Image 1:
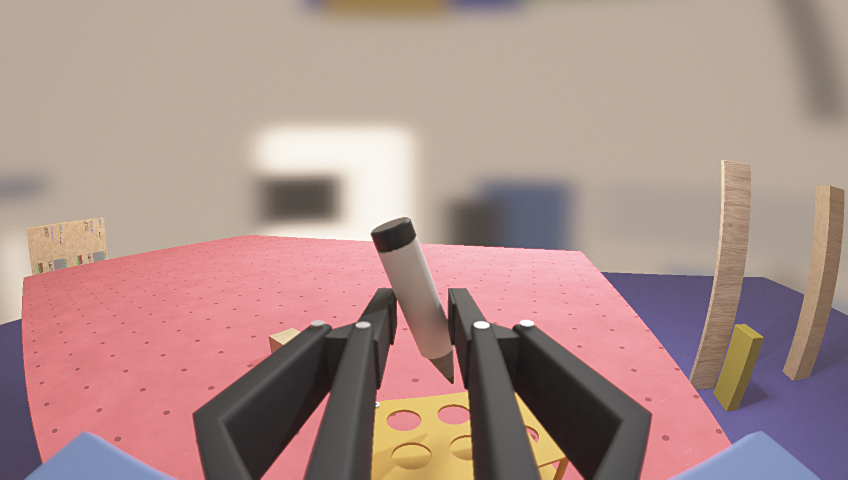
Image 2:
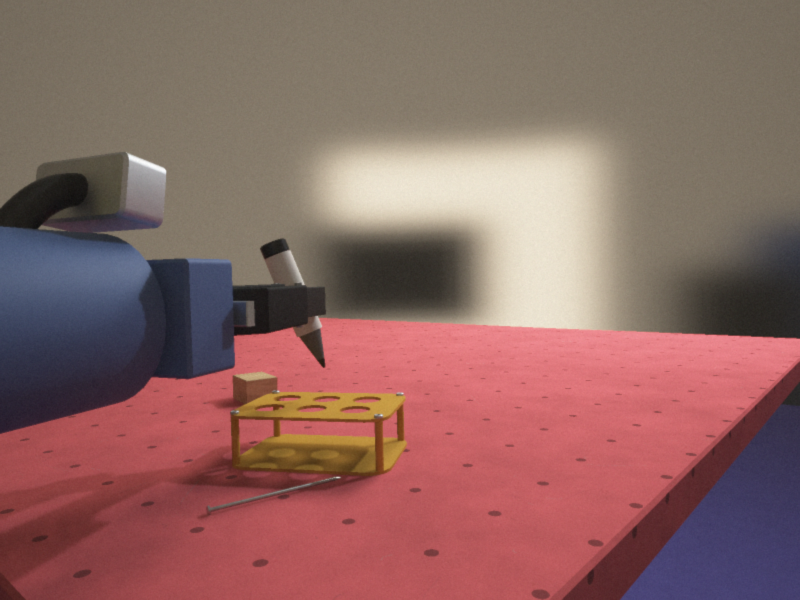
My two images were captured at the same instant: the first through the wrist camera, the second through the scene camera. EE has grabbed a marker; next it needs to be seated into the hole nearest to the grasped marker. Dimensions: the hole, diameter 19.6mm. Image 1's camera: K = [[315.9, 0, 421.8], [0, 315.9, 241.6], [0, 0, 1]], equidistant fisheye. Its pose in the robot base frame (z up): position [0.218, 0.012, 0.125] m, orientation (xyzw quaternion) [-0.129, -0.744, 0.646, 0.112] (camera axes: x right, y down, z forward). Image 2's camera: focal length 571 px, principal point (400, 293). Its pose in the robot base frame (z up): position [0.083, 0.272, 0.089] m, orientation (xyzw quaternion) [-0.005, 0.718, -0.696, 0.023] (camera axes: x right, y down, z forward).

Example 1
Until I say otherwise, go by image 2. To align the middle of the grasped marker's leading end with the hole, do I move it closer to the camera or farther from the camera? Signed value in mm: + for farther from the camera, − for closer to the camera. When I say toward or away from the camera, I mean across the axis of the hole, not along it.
-2.3

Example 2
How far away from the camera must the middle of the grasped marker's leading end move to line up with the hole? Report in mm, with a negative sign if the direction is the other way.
-2.3

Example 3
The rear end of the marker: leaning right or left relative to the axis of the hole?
left

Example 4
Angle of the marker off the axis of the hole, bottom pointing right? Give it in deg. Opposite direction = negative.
+20.7
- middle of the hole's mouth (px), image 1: (454, 414)
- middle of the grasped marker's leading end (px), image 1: (452, 383)
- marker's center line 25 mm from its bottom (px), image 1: (438, 349)
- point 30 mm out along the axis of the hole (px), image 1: (456, 371)
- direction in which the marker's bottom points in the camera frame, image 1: [0.33, 0.91, 0.27]
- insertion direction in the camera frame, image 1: [0.00, 0.99, 0.14]
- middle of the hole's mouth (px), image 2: (326, 398)
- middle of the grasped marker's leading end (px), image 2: (324, 367)
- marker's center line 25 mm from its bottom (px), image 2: (310, 334)
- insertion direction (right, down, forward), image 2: [0.03, 1.00, 0.03]
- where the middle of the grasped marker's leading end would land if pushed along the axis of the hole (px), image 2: (325, 398)
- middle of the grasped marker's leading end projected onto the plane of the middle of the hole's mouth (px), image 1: (450, 412)
